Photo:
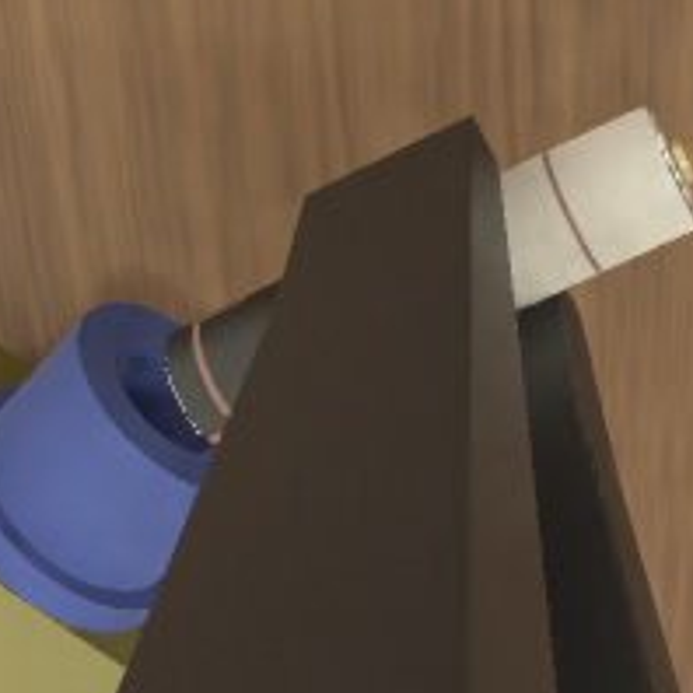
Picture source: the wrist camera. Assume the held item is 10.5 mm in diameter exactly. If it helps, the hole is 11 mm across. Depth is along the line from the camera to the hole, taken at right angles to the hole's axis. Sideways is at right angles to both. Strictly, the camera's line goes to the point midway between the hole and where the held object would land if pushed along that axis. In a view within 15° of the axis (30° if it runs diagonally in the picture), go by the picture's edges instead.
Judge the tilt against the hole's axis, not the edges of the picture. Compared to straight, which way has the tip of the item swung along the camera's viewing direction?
Toward the camera

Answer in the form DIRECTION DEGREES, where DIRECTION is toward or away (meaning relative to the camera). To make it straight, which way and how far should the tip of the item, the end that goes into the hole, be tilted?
away 8

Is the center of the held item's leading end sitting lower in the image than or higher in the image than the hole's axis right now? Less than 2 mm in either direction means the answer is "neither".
neither

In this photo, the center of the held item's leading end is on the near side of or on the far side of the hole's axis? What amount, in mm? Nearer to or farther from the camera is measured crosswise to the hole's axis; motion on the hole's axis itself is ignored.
near side, 4.6 mm

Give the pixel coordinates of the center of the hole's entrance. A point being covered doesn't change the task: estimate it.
(176, 395)

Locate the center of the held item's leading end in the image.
(195, 390)

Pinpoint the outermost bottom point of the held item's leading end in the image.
(223, 442)

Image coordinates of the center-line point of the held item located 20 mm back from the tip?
(405, 290)

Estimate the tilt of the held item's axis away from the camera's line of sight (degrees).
69°

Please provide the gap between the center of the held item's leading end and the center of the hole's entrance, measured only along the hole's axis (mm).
4.4 mm

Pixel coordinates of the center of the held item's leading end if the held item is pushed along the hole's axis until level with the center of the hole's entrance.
(164, 421)

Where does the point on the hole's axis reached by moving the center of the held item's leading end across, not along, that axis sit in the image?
(207, 364)
